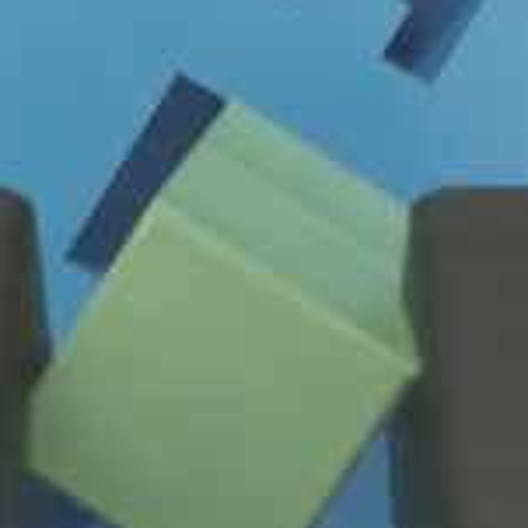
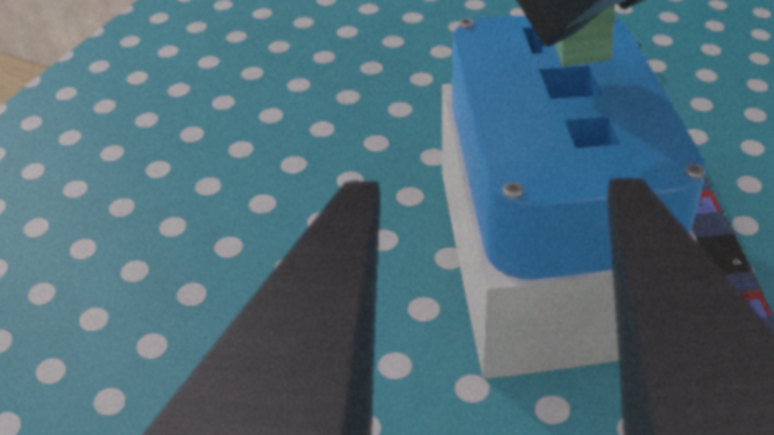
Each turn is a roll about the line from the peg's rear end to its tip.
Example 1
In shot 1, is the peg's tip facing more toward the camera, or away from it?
Away

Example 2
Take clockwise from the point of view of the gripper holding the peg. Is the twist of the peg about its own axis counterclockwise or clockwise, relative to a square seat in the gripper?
Clockwise

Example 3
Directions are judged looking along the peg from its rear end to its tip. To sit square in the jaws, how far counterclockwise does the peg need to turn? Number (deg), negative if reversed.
+32
